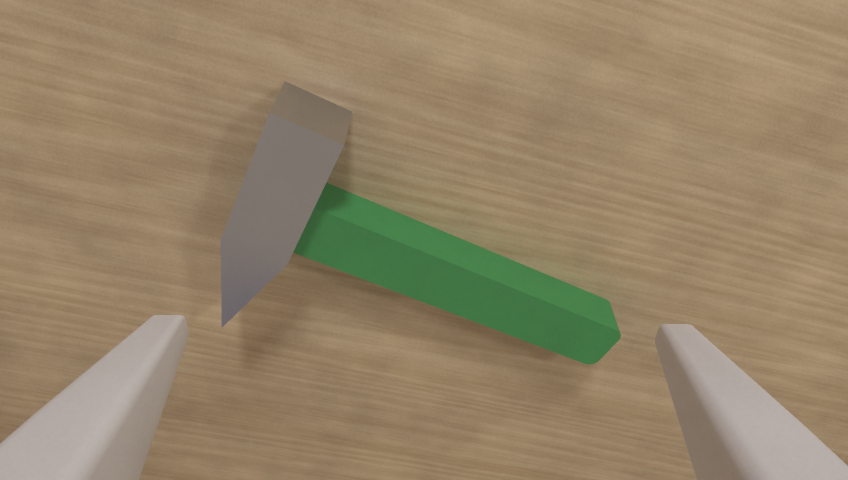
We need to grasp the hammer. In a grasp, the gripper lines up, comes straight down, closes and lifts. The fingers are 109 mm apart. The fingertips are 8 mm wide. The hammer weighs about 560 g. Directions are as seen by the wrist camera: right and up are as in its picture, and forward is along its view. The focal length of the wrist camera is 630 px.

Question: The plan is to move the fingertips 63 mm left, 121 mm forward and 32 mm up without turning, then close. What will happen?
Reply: A finger hits the hammer on the way in.

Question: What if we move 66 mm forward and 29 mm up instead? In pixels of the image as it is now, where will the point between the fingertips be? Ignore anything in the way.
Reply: [422, 215]
